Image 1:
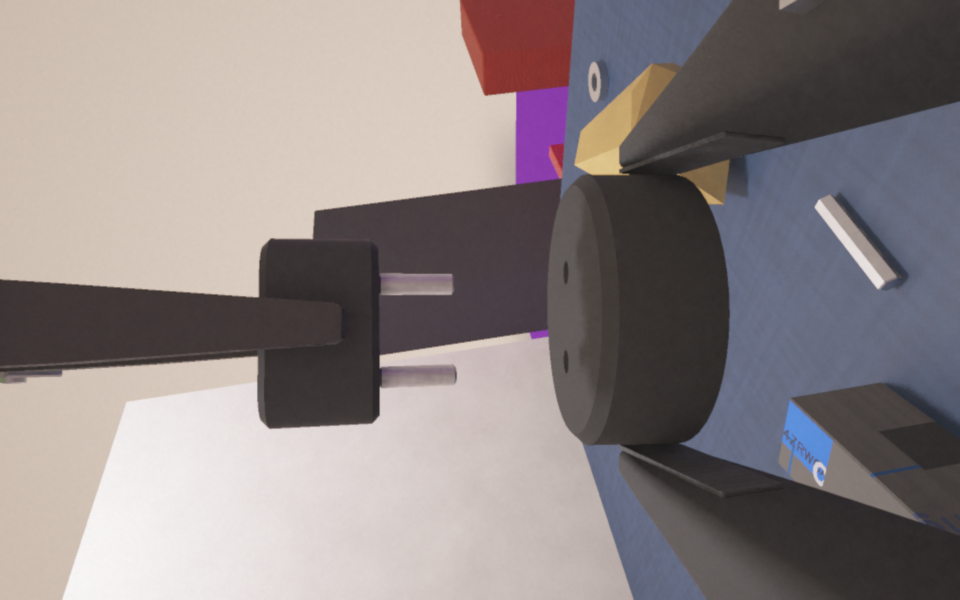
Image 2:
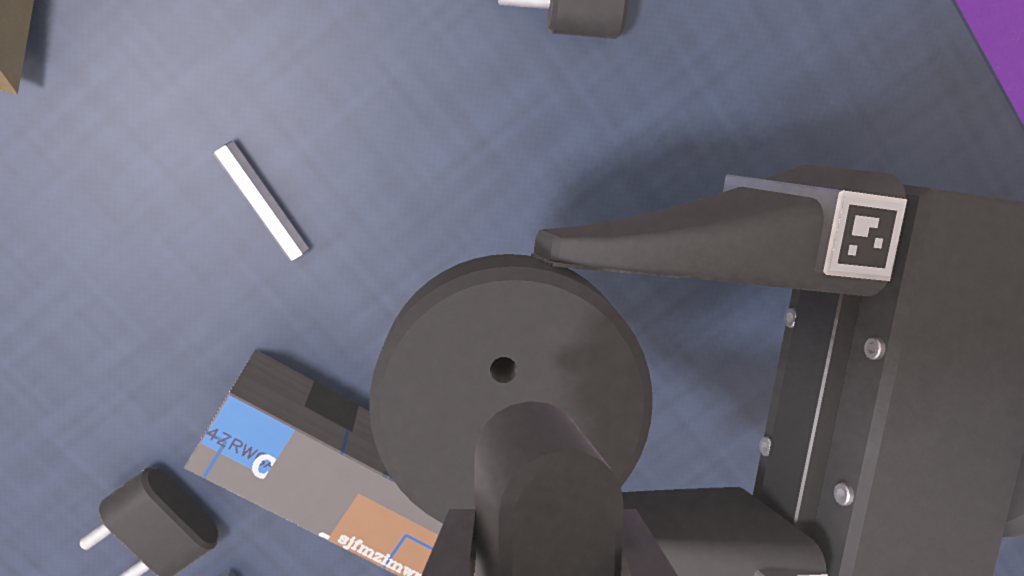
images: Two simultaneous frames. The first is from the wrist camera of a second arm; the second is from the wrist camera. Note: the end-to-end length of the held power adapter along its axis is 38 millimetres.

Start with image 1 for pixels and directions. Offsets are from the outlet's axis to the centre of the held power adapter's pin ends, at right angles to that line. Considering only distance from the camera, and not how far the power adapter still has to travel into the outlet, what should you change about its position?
Move it farther from the camera
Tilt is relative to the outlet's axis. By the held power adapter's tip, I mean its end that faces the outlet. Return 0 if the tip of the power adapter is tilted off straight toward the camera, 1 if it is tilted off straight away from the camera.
1
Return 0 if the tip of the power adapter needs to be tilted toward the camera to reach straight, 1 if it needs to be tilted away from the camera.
0
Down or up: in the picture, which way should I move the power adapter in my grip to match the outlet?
up
